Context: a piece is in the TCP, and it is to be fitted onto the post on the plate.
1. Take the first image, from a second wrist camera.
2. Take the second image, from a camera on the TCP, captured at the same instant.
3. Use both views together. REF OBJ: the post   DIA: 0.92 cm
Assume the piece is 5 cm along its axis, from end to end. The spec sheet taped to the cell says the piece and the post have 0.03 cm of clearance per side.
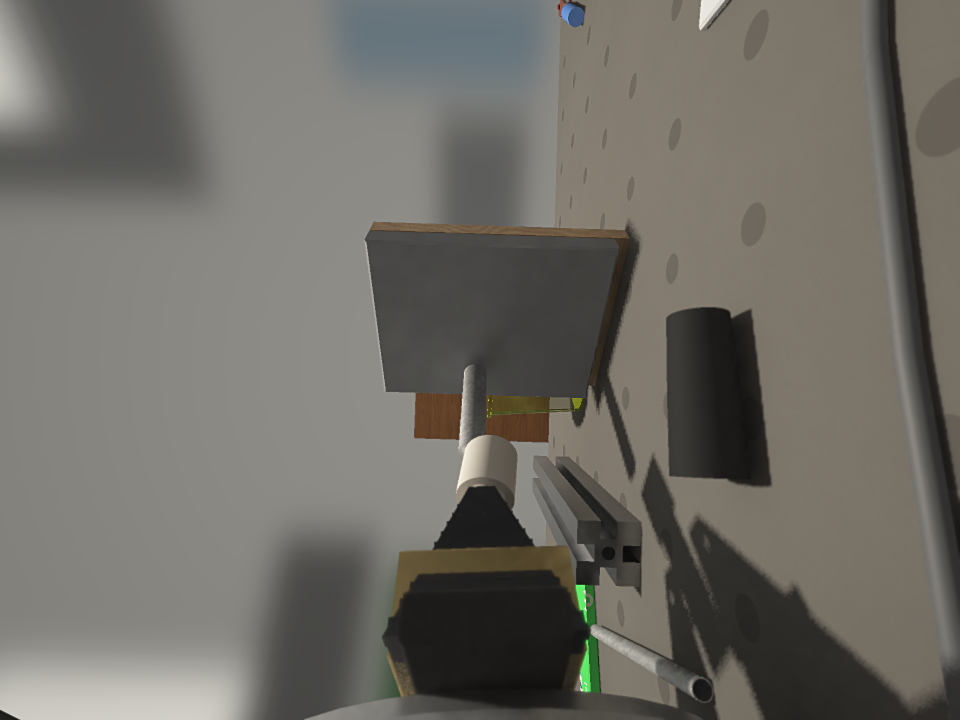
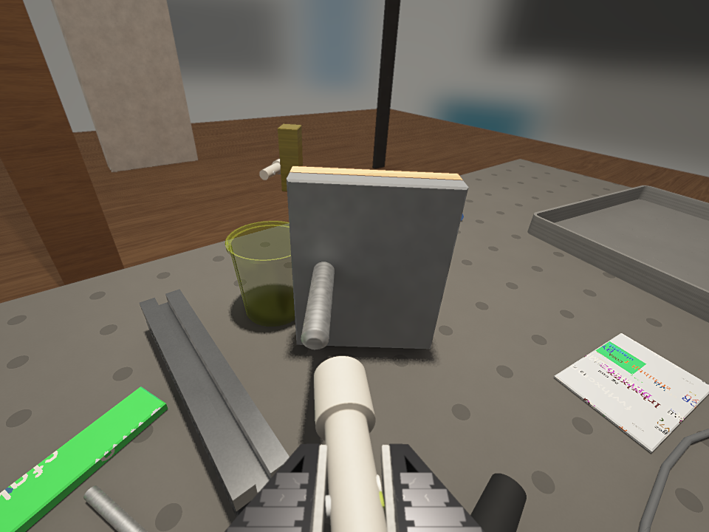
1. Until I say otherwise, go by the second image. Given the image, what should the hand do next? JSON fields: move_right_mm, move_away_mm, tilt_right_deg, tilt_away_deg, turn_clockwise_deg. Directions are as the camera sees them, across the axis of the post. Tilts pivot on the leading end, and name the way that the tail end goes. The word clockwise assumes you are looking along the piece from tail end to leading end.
{"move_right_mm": -9.1, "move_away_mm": -5.6, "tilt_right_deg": -7, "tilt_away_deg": 6, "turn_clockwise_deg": 0}
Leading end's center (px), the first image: (491, 455)
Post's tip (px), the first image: (471, 454)
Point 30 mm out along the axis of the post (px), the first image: (468, 535)
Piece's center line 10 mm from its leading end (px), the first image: (487, 477)
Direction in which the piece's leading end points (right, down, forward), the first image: [0.11, -0.50, 0.86]
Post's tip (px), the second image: (314, 343)
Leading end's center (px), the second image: (339, 375)
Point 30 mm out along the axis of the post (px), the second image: (302, 430)
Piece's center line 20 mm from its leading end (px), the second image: (346, 430)
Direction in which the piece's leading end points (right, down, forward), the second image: [-0.13, -0.46, 0.88]
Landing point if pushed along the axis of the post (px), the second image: (340, 357)
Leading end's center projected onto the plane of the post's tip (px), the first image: (491, 437)
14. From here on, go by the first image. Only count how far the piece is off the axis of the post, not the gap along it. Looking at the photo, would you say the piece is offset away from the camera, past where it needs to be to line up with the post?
No
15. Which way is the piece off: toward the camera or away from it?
Toward the camera, 8.7 mm.
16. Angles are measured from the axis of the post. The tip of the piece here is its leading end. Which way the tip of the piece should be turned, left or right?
It should be turned to the left.
